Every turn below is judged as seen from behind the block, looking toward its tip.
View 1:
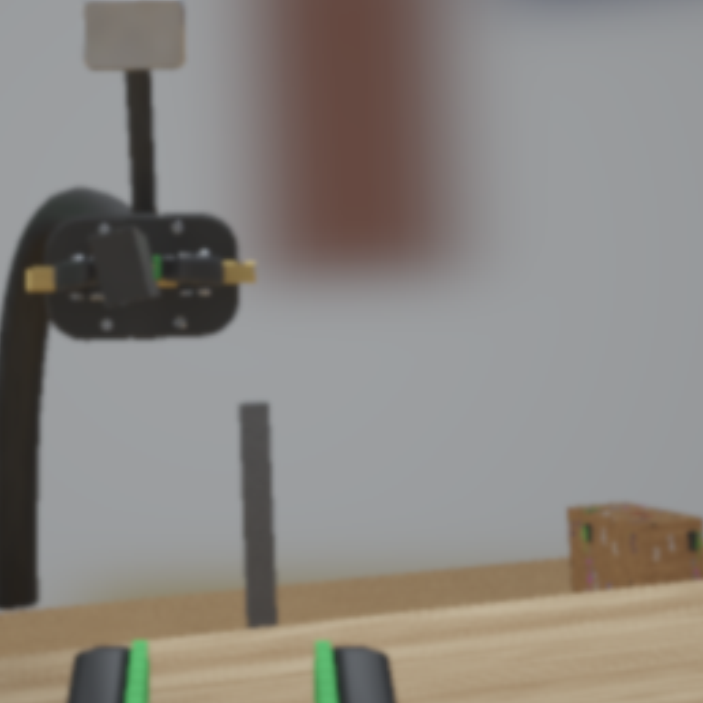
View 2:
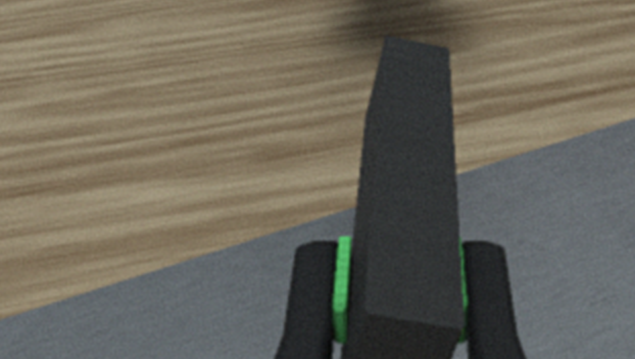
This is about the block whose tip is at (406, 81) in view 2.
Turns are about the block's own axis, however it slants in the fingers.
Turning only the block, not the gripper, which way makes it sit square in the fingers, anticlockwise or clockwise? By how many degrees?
anticlockwise, 12°
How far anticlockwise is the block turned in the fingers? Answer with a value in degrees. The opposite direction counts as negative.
-12
